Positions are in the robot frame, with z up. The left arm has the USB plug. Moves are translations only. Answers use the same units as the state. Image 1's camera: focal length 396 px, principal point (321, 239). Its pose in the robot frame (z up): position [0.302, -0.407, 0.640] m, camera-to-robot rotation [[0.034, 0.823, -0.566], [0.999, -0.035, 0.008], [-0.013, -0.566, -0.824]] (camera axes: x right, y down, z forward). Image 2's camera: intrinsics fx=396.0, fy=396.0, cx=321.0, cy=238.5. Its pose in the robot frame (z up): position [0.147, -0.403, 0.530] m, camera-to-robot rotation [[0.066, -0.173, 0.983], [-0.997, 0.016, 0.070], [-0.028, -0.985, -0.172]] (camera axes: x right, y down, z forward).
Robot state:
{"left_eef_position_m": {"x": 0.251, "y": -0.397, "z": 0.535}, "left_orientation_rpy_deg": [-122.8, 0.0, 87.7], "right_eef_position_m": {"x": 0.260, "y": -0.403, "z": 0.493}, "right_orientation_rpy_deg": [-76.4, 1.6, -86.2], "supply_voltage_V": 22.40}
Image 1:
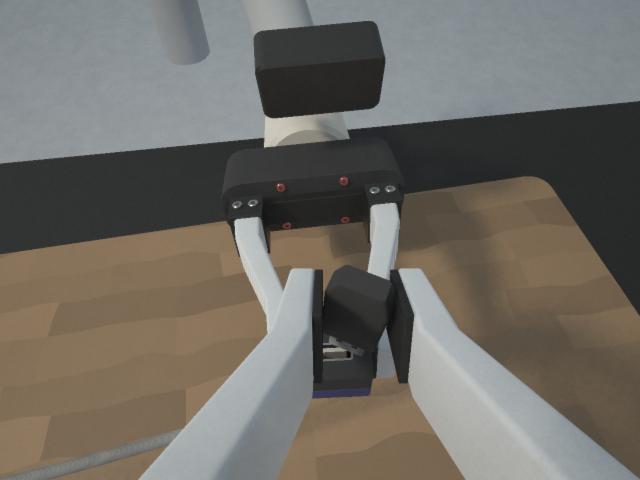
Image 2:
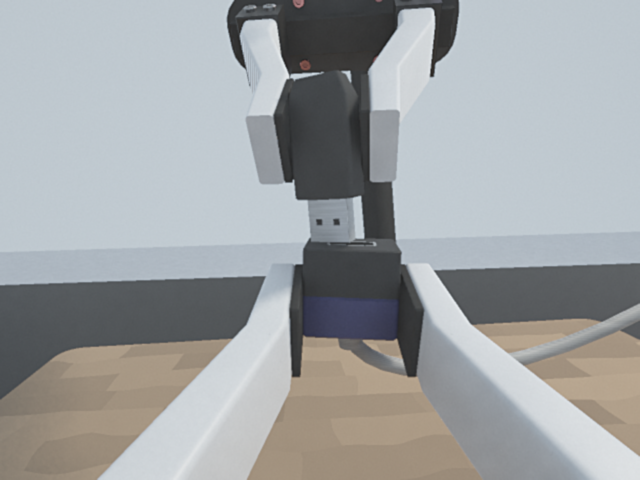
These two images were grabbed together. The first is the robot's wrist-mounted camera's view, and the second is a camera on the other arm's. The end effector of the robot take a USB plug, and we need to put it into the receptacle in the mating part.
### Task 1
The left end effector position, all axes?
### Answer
{"x": 0.251, "y": -0.397, "z": 0.535}

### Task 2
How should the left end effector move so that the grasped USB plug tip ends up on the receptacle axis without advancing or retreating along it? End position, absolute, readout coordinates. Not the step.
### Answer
{"x": 0.253, "y": -0.402, "z": 0.535}

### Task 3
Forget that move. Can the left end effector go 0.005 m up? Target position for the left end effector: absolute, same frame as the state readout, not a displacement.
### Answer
{"x": 0.251, "y": -0.397, "z": 0.540}
